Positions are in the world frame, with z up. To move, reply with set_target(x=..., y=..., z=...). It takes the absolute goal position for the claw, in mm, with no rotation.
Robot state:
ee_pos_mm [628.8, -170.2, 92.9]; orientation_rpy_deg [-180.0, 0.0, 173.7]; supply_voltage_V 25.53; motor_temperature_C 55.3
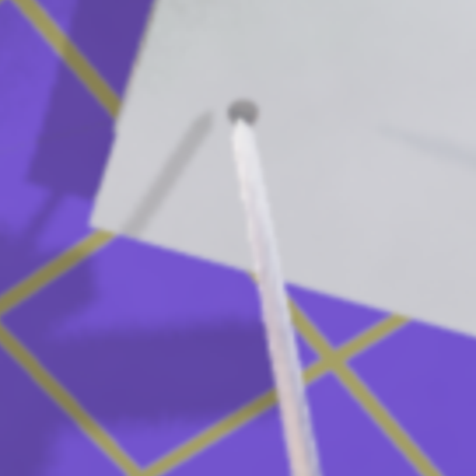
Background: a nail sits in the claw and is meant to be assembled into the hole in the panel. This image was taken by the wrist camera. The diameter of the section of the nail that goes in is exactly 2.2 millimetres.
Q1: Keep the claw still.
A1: set_target(x=628.8, y=-170.2, z=92.9)

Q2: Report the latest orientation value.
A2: [-180.0, 0.0, 173.7]
